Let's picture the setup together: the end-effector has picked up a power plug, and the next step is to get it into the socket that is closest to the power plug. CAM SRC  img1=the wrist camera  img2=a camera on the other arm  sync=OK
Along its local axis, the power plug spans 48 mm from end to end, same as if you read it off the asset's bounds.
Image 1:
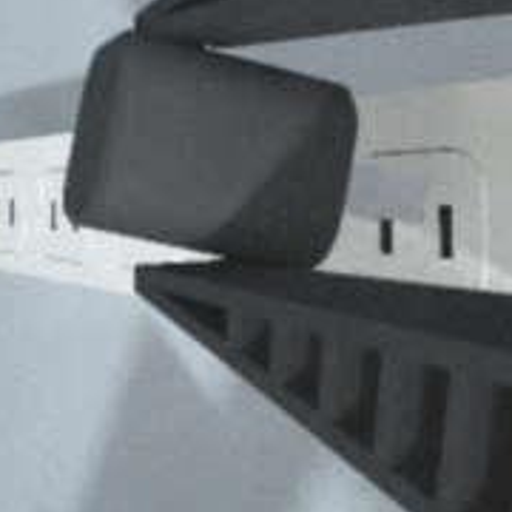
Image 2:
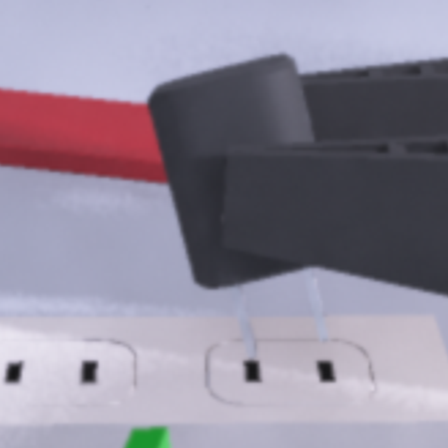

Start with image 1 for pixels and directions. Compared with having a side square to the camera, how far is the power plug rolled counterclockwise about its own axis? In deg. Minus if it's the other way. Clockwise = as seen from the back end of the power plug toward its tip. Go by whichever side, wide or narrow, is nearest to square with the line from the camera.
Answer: 5

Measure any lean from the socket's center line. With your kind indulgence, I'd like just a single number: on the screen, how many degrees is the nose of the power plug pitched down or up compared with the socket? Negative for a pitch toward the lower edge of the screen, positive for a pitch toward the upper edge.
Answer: -16°

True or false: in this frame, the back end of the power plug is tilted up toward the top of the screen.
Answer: True

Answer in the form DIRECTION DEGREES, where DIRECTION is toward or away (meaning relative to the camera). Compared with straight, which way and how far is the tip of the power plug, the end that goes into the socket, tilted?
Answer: toward 14

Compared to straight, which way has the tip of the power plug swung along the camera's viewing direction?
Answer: Toward the camera

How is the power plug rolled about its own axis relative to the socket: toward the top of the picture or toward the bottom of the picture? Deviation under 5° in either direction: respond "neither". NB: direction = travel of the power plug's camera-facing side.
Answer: neither
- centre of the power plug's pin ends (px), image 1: (403, 202)
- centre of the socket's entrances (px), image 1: (415, 230)
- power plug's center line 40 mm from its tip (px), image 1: (149, 141)
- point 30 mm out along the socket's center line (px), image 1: (255, 246)
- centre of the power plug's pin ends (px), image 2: (288, 346)
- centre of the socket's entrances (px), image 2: (289, 370)
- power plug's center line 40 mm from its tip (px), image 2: (232, 121)
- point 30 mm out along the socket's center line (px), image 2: (295, 210)
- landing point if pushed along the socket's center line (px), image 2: (288, 359)
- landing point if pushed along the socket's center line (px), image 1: (415, 201)
